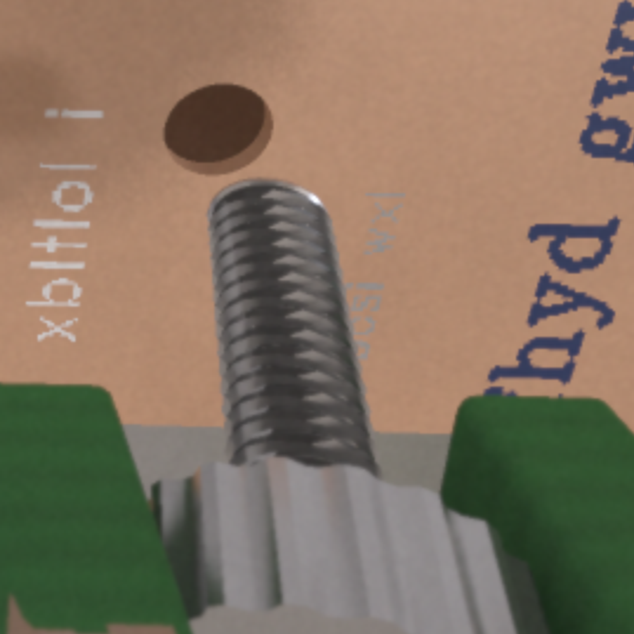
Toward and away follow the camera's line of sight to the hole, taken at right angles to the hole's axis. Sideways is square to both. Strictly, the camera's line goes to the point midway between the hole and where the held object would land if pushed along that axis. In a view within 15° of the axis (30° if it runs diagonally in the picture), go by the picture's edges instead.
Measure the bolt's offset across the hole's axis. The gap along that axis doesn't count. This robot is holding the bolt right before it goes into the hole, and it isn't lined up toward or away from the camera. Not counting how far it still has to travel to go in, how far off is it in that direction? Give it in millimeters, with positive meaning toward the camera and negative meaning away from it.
+2.4 mm
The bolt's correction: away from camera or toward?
Away from the camera.
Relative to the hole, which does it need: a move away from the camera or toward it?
away
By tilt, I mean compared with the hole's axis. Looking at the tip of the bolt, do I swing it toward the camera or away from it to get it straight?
Away
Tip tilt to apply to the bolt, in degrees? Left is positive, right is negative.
+18°
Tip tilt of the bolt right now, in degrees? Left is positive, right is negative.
-18°
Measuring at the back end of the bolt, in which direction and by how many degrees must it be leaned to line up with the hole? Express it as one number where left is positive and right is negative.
-18°
